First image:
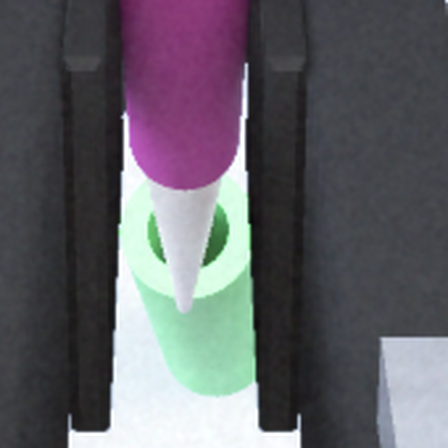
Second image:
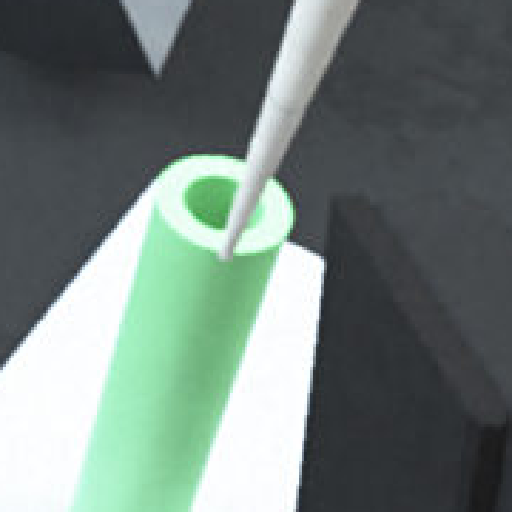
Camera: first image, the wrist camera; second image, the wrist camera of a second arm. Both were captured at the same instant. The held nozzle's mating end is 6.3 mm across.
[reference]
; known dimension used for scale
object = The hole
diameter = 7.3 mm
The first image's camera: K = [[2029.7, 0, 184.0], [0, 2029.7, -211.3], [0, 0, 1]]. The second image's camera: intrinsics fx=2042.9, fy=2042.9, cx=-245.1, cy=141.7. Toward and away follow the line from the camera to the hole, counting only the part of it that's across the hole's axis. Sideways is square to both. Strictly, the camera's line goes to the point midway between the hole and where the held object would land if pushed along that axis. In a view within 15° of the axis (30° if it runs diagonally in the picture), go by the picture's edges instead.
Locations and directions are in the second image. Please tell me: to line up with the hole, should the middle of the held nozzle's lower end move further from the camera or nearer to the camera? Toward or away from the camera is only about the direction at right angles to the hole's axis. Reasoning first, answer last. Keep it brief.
The second image: tip at (225, 255), hole at (223, 203)
The first image: tip at (184, 305), hole at (188, 229)
Let g be the gap along the axis, d the offset away from the second image's camera, and s the offset to the right in the second image
s ≈ 1.5 mm
In the second image it looks -4.2 mm out along the axis: 0.74 g + 0.67 d = -4.2
In the first image it looks -6.2 mm out along the axis: 0.25 g + 0.84 d - 0.47 s = -6.2
Solving: g = 0.3 mm, d = -6.6 mm
So: further
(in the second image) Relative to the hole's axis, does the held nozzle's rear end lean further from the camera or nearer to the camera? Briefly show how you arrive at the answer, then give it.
Tip at (225, 255)
20 mm back along its center line: (295, 78)
If it were straight, that would be at (280, 81)
The difference has a component of 7.4 px further from the camera
At about 7.79 px/mm, that's 7.4 / 7.79 = 0.9 mm
Its rear end leans asin(0.9 / 20) = 3° that way, so its tip points nearer to the camera
So: further
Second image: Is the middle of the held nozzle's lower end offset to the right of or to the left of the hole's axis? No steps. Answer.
right
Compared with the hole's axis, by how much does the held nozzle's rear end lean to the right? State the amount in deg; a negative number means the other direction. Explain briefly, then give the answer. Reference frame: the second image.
Tip at (225, 255)
20 mm back along its center line: (295, 78)
If it were straight, that would be at (280, 81)
The difference has a component of 13.7 px to the right
At about 12.89 px/mm, that's 13.7 / 12.89 = 1.1 mm
Its rear end leans asin(1.1 / 20) = 3° that way, so its tip points to the left
So: 3
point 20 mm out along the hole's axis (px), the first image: (172, 168)
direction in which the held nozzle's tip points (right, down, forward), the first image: [0.00, 0.47, 0.88]
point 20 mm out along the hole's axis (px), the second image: (276, 30)
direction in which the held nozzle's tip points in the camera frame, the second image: [-0.13, 0.74, 0.66]
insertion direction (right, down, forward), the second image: [-0.06, 0.73, 0.68]
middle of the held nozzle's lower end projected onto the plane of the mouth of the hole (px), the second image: (224, 257)
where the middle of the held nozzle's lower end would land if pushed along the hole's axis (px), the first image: (184, 306)
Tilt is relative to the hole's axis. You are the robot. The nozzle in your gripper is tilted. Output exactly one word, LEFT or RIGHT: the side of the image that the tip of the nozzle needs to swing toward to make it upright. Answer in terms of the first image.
RIGHT
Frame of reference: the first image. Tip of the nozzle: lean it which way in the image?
Right
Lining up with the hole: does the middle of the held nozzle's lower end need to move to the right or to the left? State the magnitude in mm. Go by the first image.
right, 0.3 mm
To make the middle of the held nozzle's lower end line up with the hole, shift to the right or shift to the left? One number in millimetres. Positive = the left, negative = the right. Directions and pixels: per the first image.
-0.3
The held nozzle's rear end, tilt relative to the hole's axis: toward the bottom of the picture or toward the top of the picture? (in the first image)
up
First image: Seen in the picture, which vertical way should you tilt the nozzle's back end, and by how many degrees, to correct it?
Down, 2°
